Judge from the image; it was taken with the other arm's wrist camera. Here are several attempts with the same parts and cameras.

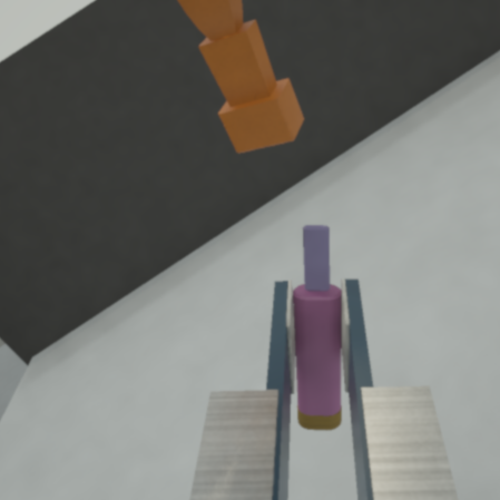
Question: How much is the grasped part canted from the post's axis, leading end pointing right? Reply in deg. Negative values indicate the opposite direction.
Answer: 19
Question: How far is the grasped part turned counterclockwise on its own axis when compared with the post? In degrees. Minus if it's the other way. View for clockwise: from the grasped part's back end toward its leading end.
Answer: -11
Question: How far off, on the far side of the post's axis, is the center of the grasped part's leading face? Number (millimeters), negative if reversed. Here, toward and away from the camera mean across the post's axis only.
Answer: 2
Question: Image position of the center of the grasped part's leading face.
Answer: [270, 136]

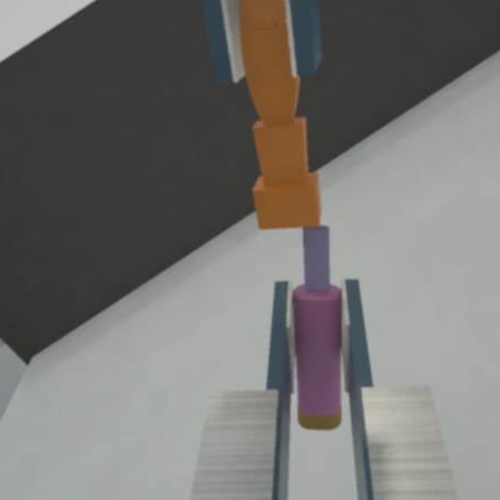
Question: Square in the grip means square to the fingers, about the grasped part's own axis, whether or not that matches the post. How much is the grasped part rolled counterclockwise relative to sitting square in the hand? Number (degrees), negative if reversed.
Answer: 0
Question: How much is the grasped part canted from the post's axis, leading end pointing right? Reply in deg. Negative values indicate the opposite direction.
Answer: 4
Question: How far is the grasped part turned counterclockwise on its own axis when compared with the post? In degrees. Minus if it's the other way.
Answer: 0
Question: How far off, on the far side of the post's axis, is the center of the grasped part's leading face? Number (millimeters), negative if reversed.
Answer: 0
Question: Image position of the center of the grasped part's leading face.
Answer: [291, 220]

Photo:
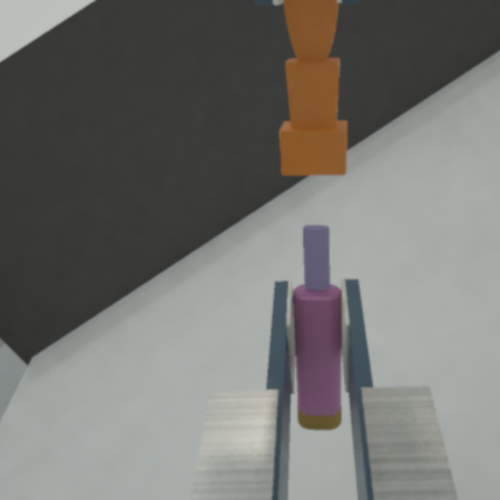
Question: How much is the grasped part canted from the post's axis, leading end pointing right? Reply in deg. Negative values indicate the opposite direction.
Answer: 0
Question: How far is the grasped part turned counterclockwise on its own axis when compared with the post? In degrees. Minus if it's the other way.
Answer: 0
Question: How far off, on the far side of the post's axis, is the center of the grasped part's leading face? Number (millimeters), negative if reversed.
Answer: 0
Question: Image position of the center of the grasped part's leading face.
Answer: [315, 169]
